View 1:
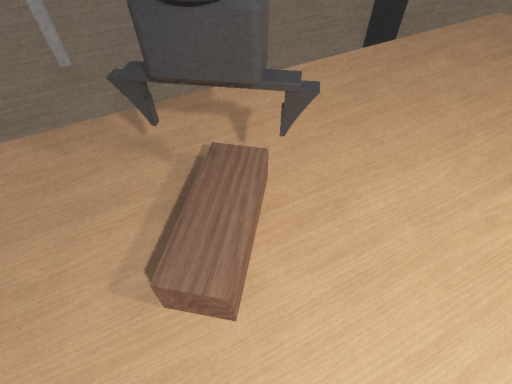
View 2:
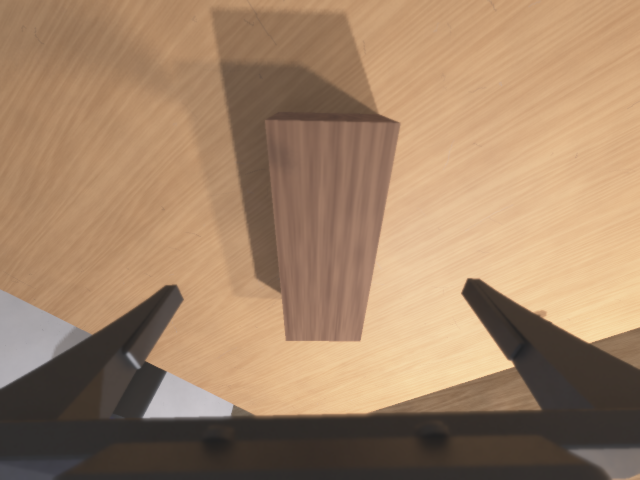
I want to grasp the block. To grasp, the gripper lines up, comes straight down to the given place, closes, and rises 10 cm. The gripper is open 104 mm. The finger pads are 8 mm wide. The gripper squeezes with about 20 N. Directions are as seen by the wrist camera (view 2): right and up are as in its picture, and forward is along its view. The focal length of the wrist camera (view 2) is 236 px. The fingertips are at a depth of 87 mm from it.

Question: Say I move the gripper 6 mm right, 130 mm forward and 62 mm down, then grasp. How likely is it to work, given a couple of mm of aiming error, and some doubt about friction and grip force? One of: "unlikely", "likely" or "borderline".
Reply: unlikely
